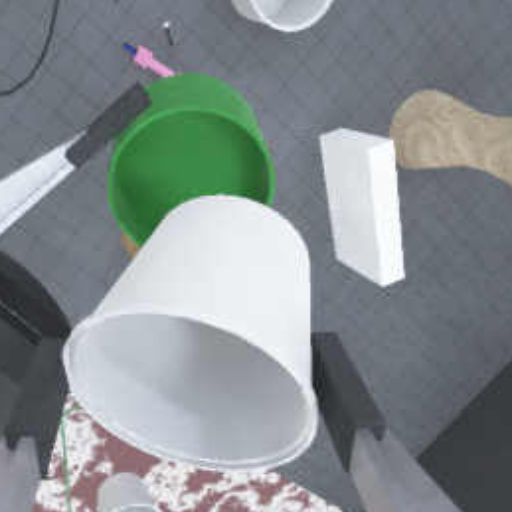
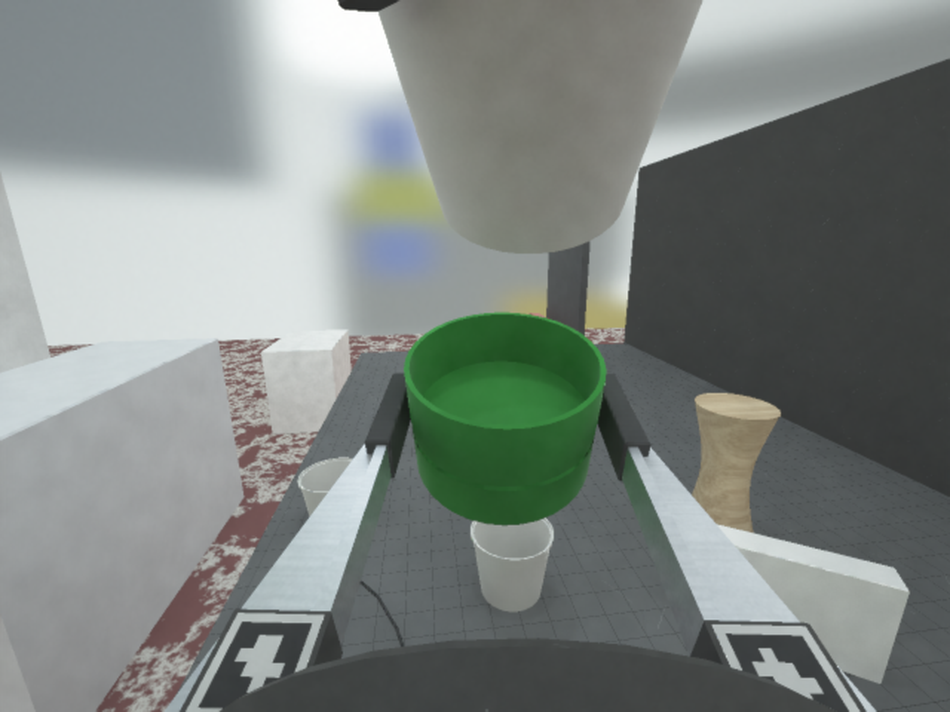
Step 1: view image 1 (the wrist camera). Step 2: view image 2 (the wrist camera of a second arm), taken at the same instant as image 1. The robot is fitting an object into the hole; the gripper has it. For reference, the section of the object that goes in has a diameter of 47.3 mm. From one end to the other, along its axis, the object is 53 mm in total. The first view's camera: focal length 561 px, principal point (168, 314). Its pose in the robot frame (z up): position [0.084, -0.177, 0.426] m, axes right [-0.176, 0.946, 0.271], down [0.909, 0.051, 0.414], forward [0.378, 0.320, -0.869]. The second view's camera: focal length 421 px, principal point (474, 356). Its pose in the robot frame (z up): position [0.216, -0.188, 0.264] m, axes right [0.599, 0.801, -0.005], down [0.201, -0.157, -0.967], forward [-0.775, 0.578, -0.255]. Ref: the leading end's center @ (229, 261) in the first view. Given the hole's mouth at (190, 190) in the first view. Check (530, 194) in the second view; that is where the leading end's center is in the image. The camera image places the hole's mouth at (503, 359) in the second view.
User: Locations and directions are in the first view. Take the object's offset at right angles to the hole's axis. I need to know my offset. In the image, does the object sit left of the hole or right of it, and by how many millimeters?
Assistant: Right of it, 9.4 mm
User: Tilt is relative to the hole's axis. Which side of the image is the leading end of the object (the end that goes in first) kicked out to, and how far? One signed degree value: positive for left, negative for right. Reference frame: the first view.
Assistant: -18.6°
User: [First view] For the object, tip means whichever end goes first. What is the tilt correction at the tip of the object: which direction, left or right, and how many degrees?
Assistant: Left, 18.6°
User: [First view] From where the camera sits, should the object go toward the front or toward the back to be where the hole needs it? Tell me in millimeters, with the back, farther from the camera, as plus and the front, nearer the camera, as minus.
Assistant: -2.1 mm
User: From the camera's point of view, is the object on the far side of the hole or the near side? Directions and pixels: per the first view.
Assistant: The far side
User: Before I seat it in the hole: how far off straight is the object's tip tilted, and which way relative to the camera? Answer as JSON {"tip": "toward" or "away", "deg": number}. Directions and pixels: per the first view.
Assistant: {"tip": "toward", "deg": 6.9}
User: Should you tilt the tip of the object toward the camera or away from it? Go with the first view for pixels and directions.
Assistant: away
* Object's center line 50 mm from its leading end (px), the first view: (186, 393)
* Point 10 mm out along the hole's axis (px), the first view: (192, 203)
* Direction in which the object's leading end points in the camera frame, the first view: [0.28, -0.71, 0.64]
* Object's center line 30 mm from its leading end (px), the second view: (533, 62)
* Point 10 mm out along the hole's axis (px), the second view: (504, 331)
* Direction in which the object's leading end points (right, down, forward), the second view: [0.09, 0.59, 0.80]
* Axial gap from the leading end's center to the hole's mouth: 47.6 mm
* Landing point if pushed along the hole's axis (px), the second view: (522, 346)
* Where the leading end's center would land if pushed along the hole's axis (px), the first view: (216, 191)
